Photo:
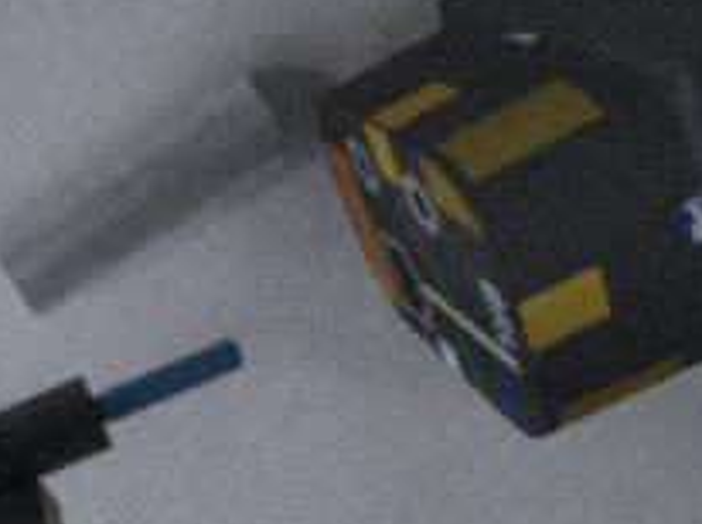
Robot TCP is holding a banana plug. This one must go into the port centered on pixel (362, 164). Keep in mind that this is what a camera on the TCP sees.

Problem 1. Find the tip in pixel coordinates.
(238, 351)
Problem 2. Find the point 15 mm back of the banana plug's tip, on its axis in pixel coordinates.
(120, 401)
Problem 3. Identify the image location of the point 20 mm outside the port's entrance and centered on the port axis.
(228, 237)
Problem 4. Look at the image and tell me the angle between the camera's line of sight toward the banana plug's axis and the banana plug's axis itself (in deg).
80
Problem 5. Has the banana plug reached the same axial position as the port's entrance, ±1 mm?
No
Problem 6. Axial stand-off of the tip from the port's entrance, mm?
27.3 mm
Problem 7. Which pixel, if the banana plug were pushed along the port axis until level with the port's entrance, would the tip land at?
(458, 238)
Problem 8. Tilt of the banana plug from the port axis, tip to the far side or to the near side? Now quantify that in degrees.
6° to the far side
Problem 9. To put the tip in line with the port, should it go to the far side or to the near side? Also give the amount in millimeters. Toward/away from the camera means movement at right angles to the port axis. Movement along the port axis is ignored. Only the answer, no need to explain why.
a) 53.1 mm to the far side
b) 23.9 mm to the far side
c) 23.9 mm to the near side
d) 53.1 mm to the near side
b
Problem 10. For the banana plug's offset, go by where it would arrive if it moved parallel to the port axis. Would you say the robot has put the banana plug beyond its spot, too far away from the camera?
No
